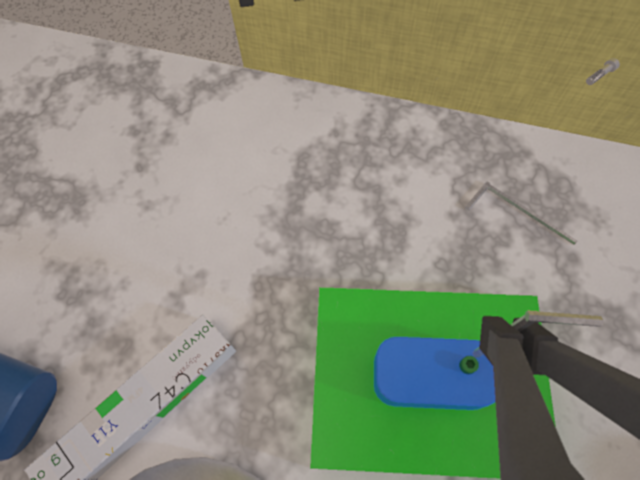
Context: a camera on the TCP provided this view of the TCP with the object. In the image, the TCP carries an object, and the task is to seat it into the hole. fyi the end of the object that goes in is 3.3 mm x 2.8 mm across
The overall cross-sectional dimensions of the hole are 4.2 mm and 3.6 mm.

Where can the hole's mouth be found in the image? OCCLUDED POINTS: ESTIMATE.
(470, 363)
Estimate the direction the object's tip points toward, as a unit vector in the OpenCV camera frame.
[0.00, 0.41, 0.91]
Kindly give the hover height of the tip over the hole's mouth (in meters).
0.0097 m
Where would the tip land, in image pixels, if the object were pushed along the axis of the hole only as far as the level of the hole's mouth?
(470, 358)
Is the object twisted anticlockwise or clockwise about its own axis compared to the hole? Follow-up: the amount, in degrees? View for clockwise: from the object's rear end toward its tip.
Can't tell exactly from this view: probably between 13° clockwise and 16° anticlockwise. A closer look or another angle would help.
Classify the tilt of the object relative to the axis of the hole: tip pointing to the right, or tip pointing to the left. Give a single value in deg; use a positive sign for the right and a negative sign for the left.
-2
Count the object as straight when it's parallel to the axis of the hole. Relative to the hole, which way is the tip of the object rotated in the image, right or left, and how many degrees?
Left, 2 degrees
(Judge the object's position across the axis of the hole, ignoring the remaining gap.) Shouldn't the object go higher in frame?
No
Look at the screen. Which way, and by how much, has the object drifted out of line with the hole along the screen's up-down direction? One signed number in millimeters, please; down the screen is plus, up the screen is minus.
-2.2 mm
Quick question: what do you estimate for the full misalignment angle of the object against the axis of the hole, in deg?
2°
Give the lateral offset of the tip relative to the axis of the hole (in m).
0.0022 m
